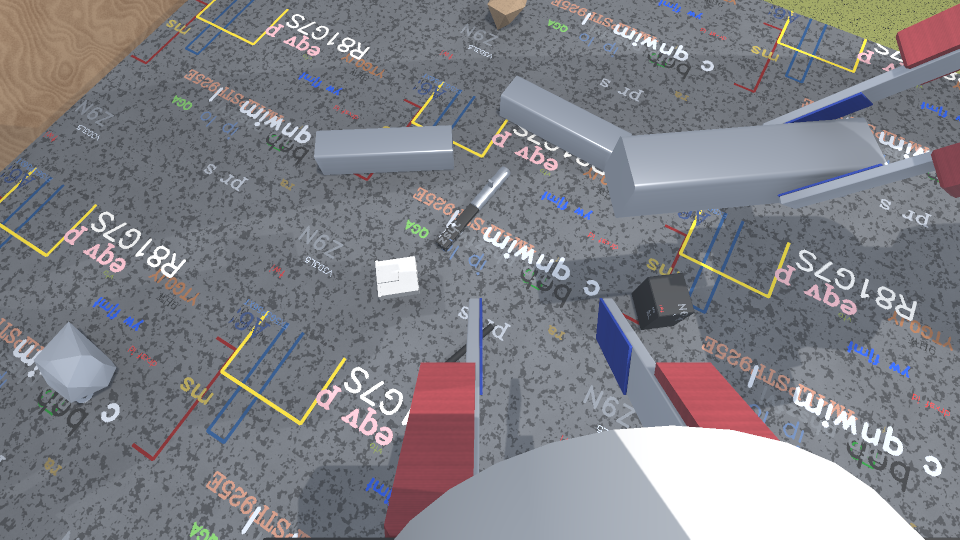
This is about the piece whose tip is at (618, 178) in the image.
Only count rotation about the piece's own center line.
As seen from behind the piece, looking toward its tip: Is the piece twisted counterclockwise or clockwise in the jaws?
Clockwise

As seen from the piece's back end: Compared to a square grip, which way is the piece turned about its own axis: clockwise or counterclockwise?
Clockwise
